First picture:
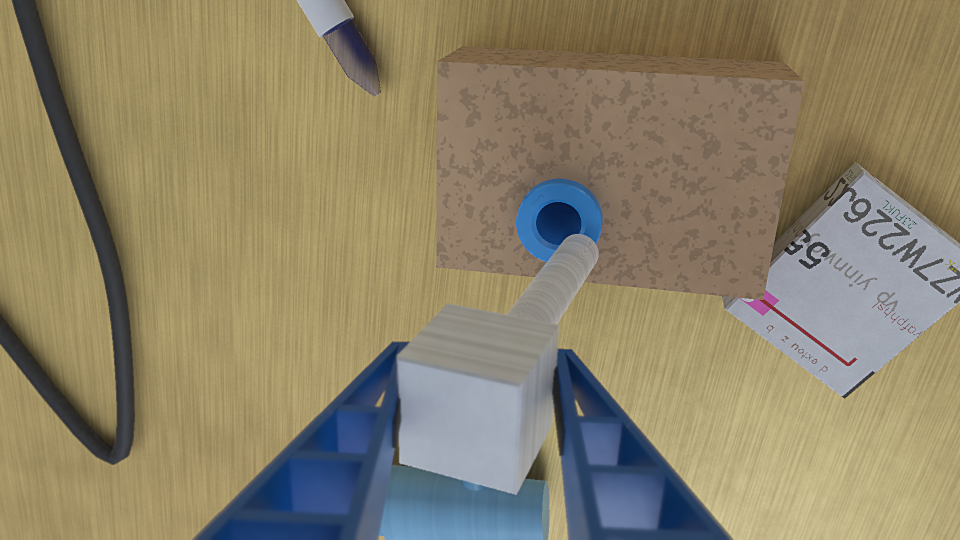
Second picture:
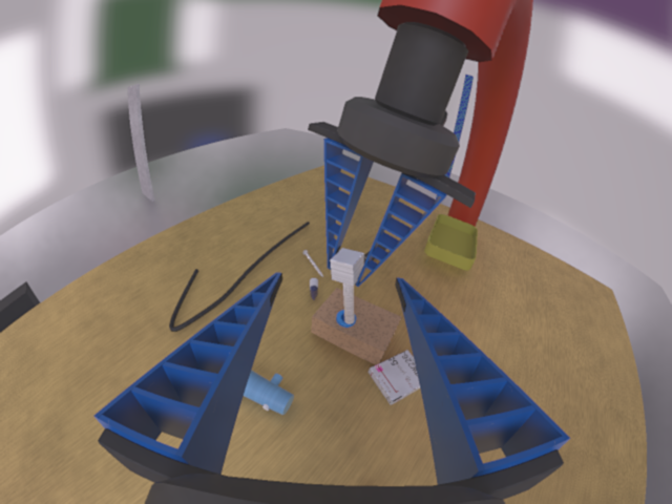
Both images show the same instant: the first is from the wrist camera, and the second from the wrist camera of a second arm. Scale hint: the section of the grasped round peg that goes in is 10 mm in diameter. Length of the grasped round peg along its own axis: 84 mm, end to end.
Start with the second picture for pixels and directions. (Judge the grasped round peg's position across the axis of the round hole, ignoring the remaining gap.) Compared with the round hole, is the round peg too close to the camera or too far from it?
Too close
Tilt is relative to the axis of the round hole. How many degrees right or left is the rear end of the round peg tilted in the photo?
10° left.
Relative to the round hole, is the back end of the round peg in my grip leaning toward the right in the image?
No
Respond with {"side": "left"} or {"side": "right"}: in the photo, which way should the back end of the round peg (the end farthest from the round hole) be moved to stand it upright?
{"side": "right"}
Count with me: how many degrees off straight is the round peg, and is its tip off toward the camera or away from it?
2 degrees, toward the camera.
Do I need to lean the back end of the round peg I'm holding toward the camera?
Yes.
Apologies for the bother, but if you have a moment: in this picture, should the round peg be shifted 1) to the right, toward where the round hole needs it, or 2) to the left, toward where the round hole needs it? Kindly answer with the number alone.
2
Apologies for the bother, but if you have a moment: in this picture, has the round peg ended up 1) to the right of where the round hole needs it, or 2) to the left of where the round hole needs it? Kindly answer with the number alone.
1
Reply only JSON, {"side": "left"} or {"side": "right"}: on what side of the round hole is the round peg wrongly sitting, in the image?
{"side": "right"}
